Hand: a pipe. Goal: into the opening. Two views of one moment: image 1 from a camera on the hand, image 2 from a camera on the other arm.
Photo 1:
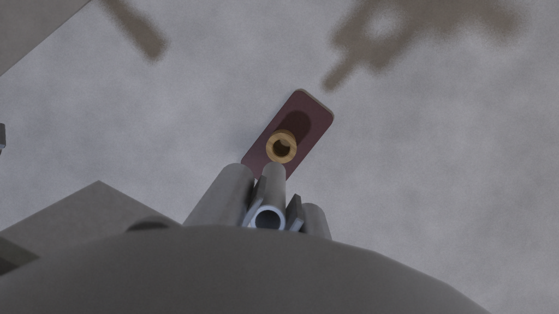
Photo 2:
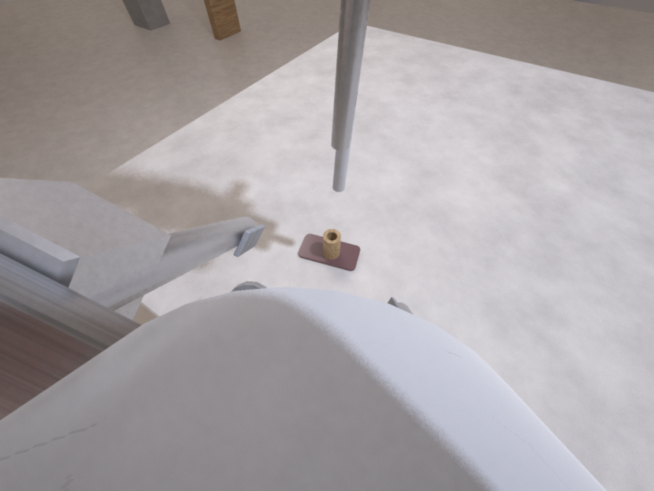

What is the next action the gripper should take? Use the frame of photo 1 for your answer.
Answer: Tilt the pipe's rear end 3° toward the top of the picture, pivoting on its tip. Shift the pipe 1.8 mm to the right and 3.1 mm toward the top of the picture. Then slide it straight in.

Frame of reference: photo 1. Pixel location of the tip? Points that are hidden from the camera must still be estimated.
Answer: (274, 172)

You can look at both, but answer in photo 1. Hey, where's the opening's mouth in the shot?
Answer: (281, 148)

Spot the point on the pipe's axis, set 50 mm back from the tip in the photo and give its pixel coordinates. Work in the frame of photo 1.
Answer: (269, 206)

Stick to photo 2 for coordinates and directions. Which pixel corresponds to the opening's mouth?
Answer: (332, 236)

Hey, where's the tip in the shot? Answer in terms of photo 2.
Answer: (338, 187)

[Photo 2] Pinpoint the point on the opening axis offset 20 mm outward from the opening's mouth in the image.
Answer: (332, 223)

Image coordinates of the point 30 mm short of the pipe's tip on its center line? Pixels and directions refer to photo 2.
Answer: (342, 155)

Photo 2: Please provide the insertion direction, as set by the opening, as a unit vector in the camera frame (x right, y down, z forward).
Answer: [-0.01, 0.55, 0.83]

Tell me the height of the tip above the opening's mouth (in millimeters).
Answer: 67.1 mm

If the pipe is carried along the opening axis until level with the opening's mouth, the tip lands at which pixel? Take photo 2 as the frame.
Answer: (335, 236)

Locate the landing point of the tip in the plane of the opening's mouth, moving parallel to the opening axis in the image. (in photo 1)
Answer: (278, 153)
